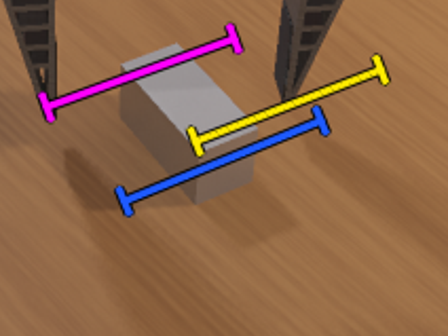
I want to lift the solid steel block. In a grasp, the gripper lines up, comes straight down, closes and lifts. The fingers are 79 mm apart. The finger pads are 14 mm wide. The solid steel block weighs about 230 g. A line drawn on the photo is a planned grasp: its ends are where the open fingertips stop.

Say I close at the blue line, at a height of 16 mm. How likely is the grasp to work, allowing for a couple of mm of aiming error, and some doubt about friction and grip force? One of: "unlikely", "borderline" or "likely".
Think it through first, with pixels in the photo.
Open fingertips: (124, 201) and (320, 120)
Way in: clear.
The fingers overlap it by 9 mm from their tips.
Width at the pads: 22 mm
Once gripped, the pads press on it head-on.
Weight: about 230 g
Center of mass: (186, 122), 23 mm horizontally from the middle of where it's gripped
The pads can hold that.
Answer: likely
